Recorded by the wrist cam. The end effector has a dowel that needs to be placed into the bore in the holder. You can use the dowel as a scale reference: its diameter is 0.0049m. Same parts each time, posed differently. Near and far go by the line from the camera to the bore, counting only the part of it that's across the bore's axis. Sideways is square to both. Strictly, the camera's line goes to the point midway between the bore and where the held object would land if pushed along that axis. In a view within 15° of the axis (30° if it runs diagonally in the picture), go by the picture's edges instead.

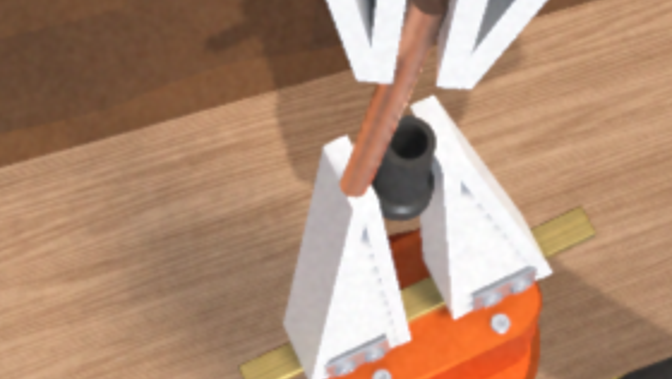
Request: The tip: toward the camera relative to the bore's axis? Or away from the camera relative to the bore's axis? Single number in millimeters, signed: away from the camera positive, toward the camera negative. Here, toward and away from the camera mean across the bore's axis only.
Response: -9.3
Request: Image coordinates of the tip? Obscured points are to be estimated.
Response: [354, 184]
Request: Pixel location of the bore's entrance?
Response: [409, 141]

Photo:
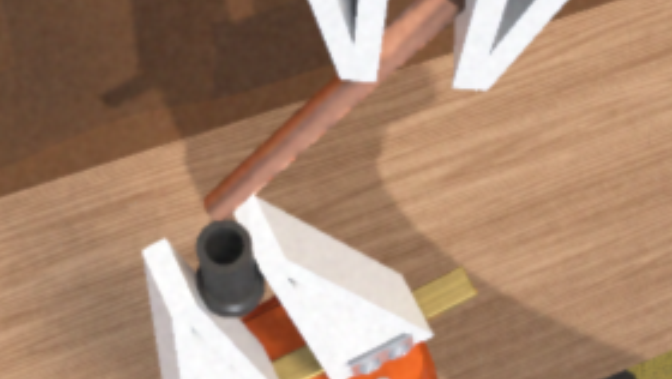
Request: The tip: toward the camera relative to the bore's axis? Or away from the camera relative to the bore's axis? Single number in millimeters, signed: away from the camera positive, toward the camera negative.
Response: 3.0
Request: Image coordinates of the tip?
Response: [217, 206]
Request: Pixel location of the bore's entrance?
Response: [224, 246]

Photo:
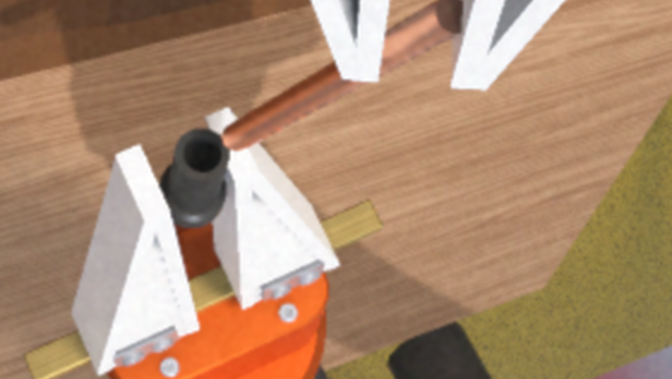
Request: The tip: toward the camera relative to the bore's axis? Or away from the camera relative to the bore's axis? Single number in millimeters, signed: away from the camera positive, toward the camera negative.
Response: 1.2
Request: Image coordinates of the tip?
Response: [236, 137]
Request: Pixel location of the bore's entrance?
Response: [202, 154]

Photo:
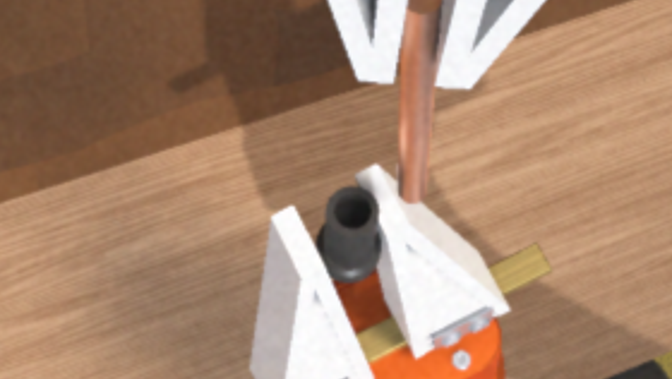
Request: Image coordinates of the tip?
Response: [412, 190]
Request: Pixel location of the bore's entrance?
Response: [352, 211]

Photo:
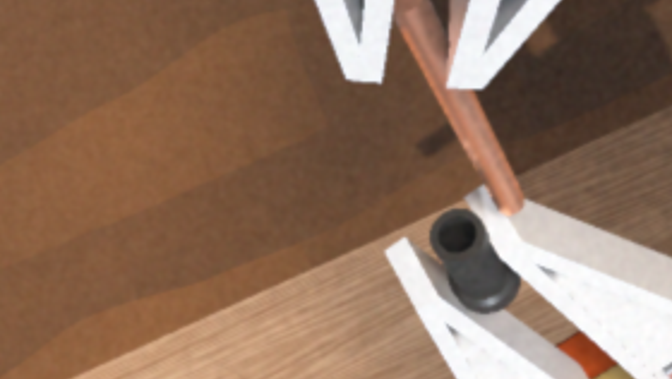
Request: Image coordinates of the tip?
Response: [509, 201]
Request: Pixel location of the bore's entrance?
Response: [457, 234]

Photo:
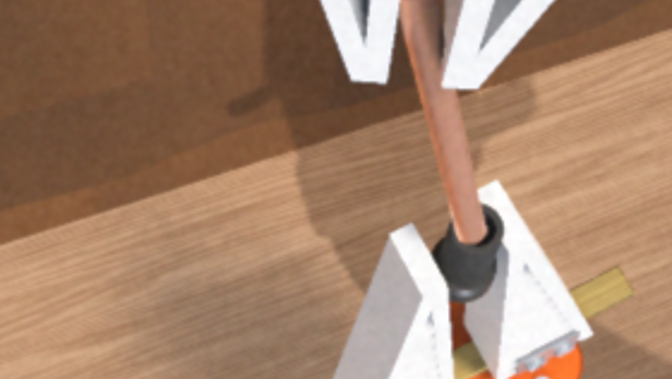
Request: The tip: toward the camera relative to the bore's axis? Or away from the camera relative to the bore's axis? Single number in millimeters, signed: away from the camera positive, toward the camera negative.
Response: -4.5
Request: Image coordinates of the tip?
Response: [470, 230]
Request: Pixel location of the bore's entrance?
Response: [477, 228]

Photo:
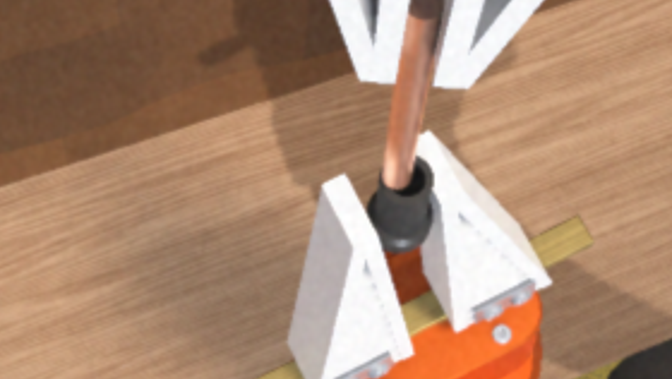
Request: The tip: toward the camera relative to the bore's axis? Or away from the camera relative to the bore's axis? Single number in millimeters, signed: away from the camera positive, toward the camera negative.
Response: -1.4
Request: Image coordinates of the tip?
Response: [396, 174]
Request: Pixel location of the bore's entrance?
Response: [407, 178]

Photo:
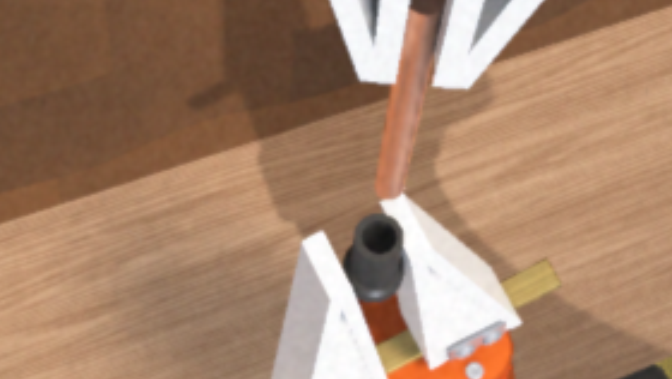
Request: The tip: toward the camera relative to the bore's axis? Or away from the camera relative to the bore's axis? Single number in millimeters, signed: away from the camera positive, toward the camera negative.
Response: 0.0
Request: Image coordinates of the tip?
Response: [389, 186]
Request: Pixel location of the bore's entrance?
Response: [379, 237]
